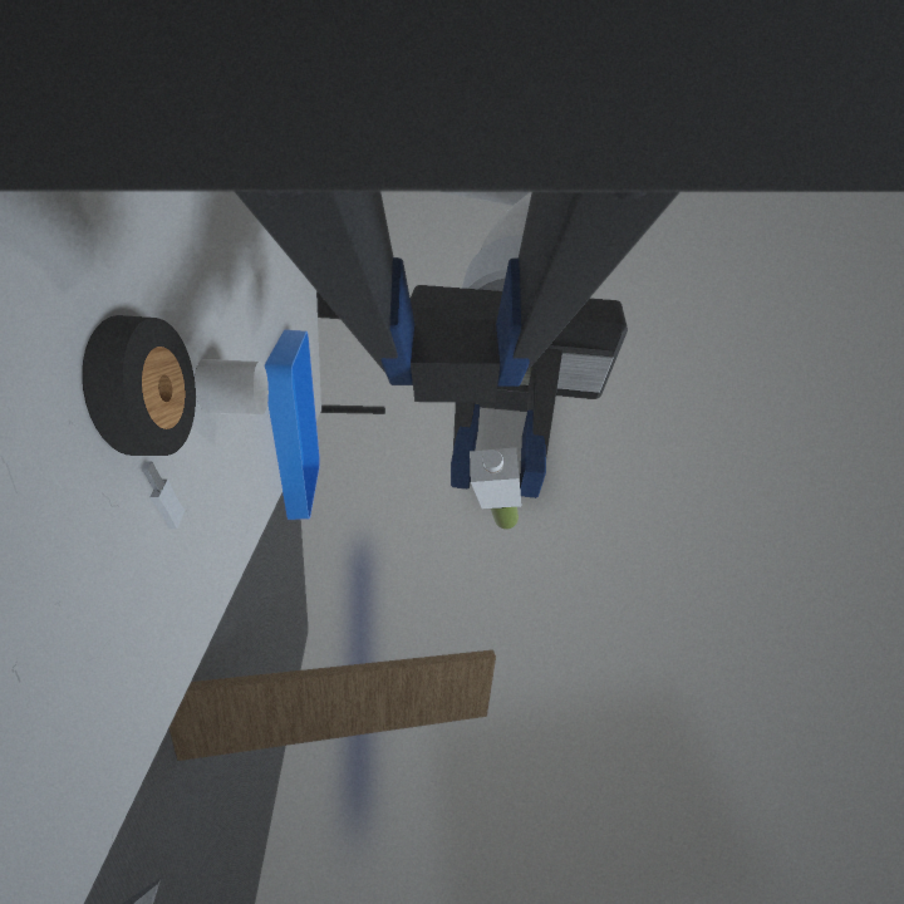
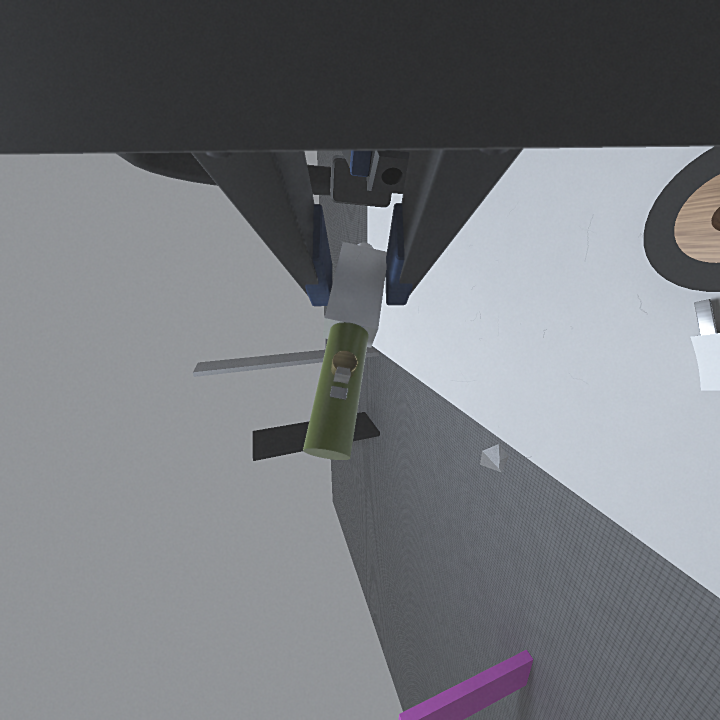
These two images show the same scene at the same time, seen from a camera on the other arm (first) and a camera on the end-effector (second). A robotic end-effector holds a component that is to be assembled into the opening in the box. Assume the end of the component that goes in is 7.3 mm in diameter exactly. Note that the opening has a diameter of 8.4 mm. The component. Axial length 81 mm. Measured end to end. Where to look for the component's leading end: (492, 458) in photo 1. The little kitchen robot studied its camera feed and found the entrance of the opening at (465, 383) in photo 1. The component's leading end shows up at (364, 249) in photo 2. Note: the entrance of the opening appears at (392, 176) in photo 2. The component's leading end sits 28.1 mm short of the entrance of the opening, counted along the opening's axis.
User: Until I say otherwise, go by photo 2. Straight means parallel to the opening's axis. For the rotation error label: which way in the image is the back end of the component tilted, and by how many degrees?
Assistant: Left, 7°
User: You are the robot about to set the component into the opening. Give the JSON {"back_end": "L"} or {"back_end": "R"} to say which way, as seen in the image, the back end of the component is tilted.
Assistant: {"back_end": "L"}
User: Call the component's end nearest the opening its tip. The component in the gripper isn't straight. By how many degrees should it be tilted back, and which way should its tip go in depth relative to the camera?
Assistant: 15°, tip toward the camera
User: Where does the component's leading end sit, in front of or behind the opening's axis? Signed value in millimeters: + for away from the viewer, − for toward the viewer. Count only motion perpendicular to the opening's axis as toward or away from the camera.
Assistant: 6.1
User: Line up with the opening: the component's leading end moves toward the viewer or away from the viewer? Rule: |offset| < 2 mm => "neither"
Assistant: Toward
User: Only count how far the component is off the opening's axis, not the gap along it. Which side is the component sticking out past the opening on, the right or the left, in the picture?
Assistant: left
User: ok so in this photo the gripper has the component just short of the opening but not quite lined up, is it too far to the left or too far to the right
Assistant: too far to the left
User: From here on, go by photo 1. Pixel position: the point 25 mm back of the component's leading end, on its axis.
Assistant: (497, 482)
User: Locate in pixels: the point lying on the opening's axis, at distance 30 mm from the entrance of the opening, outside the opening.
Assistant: (463, 443)
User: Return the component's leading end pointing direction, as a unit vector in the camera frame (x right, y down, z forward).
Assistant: [-0.19, -0.41, -0.89]
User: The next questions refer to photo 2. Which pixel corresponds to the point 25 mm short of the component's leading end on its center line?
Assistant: (355, 298)
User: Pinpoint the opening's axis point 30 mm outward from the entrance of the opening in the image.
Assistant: (394, 242)
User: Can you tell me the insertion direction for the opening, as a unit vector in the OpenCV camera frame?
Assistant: [-0.01, -0.97, 0.24]
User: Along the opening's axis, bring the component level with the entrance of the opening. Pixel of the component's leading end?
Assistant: (363, 190)
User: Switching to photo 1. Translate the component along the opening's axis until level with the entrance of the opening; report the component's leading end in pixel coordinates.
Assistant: (499, 402)
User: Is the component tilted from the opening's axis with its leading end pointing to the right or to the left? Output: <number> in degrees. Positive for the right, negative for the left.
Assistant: -9
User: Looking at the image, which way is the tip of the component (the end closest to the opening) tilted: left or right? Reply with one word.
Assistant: left
